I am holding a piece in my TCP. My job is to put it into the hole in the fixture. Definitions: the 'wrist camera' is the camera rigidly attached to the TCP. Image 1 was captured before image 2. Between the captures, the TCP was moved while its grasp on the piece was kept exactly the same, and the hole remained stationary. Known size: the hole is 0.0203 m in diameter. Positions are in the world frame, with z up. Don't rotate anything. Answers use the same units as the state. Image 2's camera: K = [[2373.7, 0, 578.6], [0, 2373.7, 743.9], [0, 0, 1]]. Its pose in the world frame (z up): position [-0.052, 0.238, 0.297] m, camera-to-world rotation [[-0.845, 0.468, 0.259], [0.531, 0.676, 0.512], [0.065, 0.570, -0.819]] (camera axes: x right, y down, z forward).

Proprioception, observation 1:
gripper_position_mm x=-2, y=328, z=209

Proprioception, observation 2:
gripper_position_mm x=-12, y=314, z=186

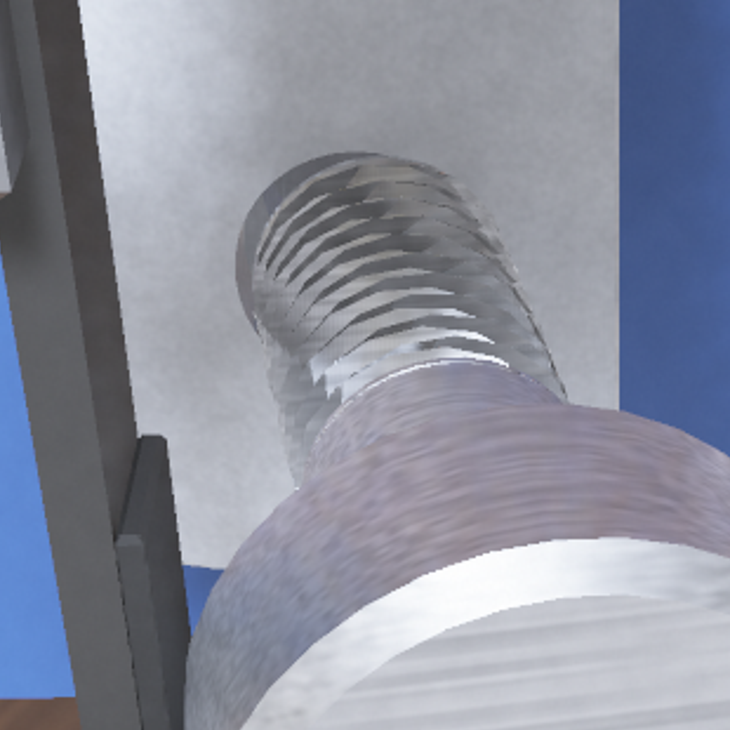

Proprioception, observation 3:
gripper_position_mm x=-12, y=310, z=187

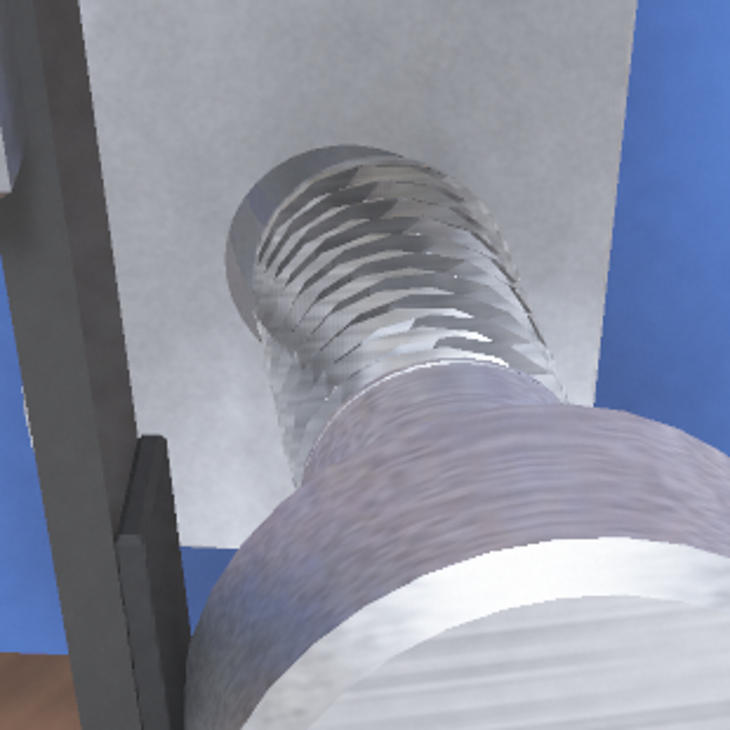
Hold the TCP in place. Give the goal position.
x=-12, y=310, z=187
